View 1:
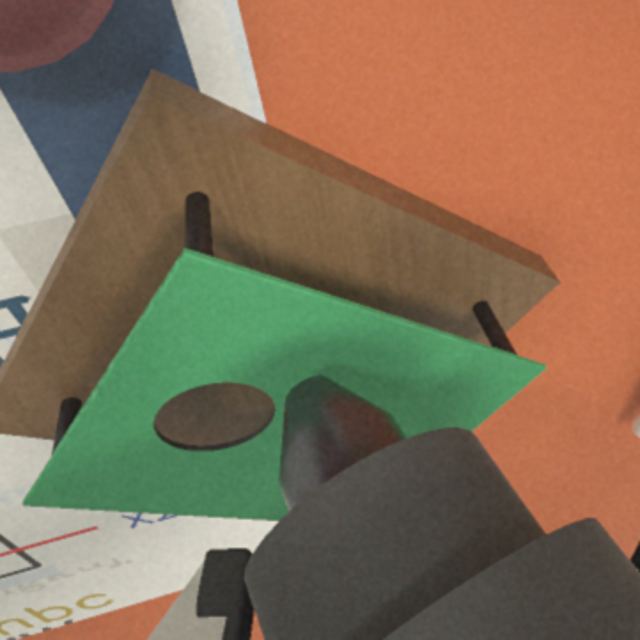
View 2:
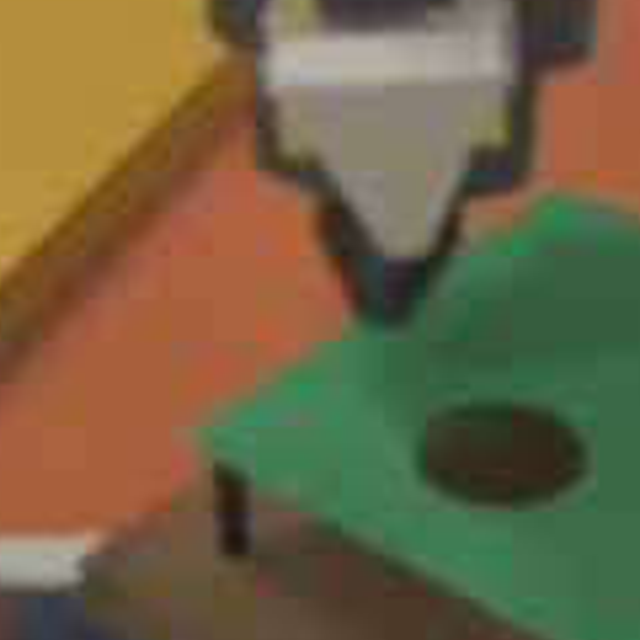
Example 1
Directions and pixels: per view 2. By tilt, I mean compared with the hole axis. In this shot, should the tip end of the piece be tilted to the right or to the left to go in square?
It should be tilted to the right.

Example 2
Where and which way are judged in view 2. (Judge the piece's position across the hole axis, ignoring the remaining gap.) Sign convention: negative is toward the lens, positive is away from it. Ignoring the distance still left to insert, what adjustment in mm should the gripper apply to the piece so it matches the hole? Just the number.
-20

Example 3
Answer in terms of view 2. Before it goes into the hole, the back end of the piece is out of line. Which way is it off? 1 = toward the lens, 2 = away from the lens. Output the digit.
2

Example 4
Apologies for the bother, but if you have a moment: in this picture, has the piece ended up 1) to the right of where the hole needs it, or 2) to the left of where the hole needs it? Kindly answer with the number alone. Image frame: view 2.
2

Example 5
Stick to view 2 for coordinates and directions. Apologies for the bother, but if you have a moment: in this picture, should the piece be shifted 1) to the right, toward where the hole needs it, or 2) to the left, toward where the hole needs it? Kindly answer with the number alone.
1

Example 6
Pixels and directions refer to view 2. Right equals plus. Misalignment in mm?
-18 mm
